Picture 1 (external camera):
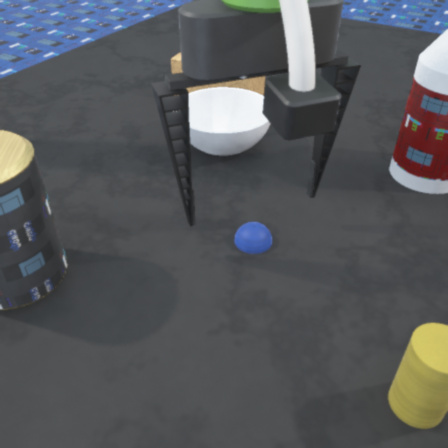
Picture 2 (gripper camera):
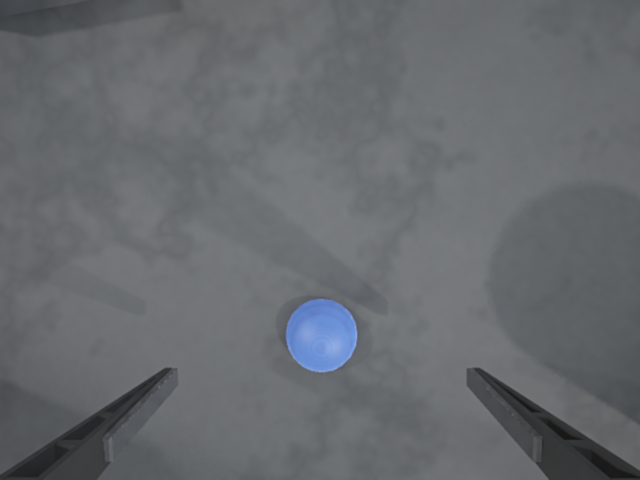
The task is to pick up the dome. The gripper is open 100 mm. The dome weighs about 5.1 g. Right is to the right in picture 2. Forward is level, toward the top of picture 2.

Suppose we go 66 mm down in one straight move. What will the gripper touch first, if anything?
The table
